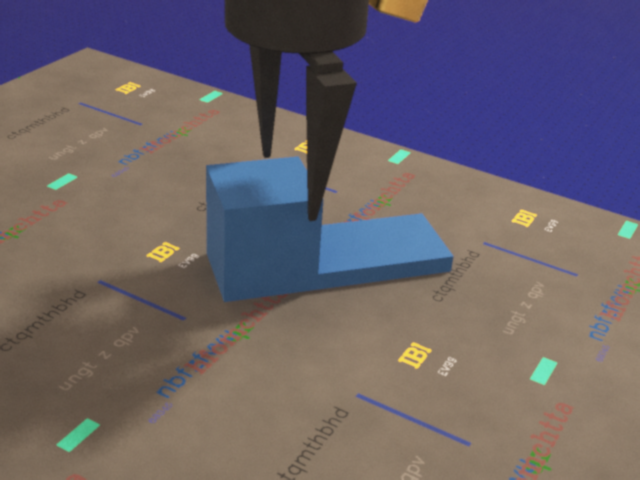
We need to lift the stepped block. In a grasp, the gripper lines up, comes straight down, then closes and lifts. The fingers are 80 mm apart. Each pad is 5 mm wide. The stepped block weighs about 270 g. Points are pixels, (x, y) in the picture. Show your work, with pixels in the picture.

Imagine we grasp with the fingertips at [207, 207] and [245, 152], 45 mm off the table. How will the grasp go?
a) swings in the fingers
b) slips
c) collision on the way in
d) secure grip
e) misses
Way in: a finger hits the stepped block at [210, 176].
Answer: c
